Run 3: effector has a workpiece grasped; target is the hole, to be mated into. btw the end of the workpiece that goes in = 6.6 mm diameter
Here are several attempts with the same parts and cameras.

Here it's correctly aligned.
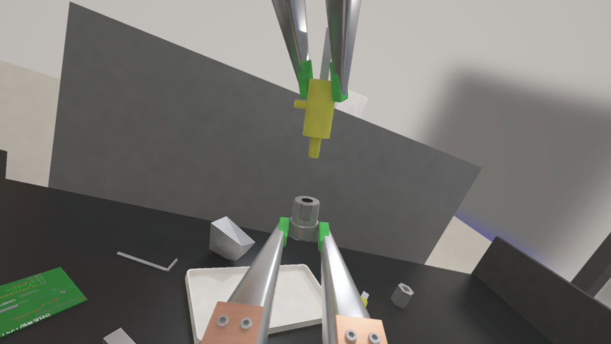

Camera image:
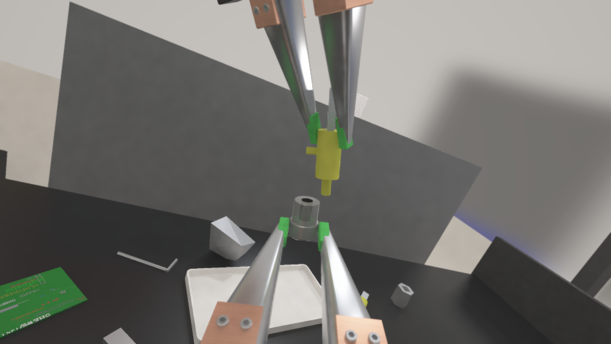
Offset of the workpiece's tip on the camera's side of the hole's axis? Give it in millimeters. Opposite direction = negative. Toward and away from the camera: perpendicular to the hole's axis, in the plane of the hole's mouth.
-16.2
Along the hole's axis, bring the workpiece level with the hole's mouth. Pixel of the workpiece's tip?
[325, 194]

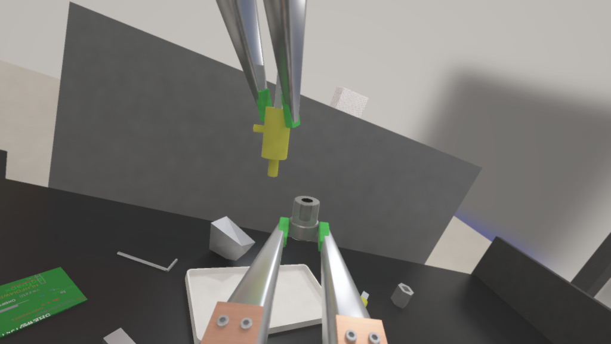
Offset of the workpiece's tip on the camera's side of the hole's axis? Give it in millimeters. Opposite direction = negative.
-12.8
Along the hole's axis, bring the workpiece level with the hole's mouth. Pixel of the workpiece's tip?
[271, 189]

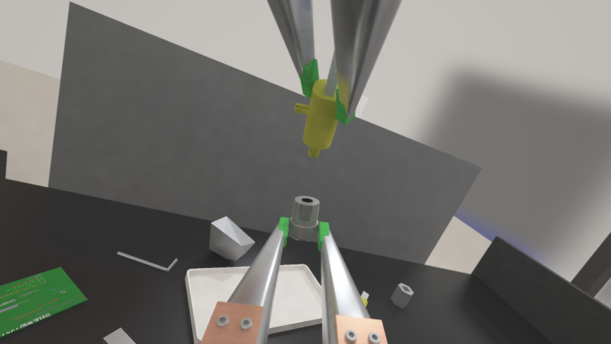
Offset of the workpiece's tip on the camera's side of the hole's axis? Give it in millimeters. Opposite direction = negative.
2.6
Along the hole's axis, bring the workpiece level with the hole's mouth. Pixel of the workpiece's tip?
[306, 201]

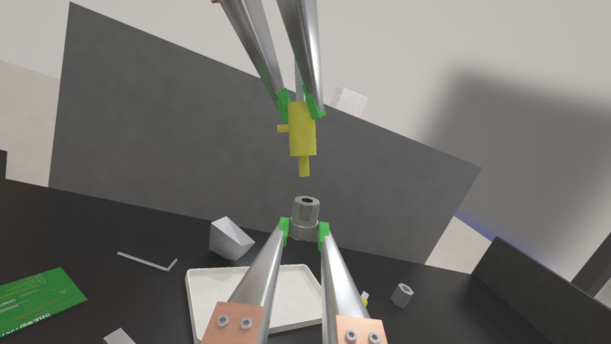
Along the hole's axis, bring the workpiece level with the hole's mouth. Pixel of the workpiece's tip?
[301, 199]

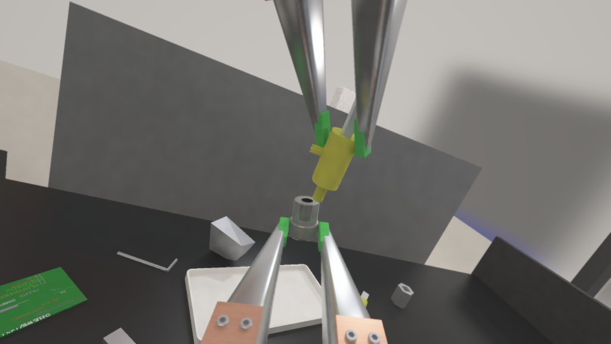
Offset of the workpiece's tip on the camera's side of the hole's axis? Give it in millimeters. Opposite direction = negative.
5.1
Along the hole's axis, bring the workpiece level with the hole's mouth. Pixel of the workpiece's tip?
[316, 204]
